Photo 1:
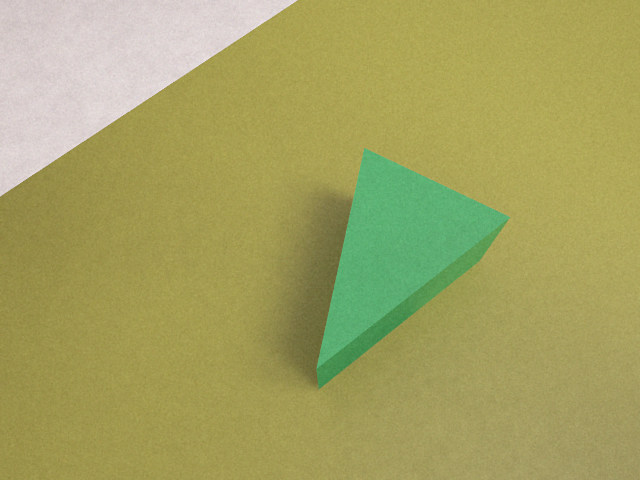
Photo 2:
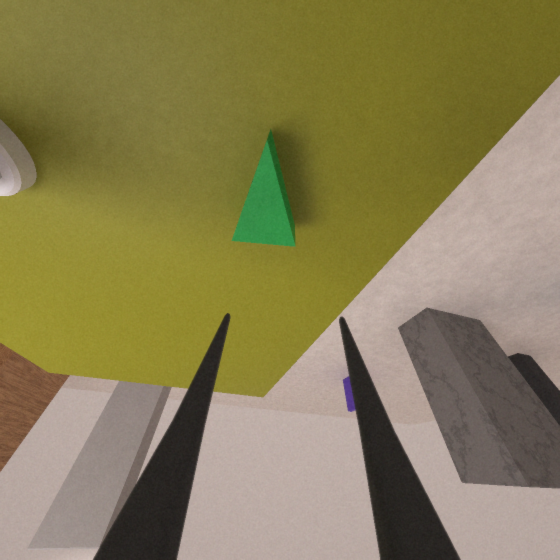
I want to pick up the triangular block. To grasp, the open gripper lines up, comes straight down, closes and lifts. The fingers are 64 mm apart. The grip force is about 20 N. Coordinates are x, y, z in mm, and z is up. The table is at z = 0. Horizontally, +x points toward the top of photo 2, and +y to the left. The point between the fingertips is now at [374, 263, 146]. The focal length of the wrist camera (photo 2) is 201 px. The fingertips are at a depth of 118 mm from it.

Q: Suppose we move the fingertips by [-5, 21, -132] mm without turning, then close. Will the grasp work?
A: Yes.

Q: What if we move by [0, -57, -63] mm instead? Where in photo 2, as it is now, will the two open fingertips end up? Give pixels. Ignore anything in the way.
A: [317, 250] and [399, 252]

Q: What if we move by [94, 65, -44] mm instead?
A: [53, 89] and [207, 89]

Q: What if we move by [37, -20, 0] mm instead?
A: [258, 270] and [401, 274]

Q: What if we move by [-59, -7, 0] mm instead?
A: [252, 356] and [332, 359]

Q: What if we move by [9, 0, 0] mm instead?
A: [227, 306] and [342, 309]

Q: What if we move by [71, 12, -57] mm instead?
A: [205, 148] and [326, 149]

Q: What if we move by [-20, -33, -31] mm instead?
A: [286, 297] and [371, 299]

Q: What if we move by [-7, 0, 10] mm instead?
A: [228, 336] and [339, 339]
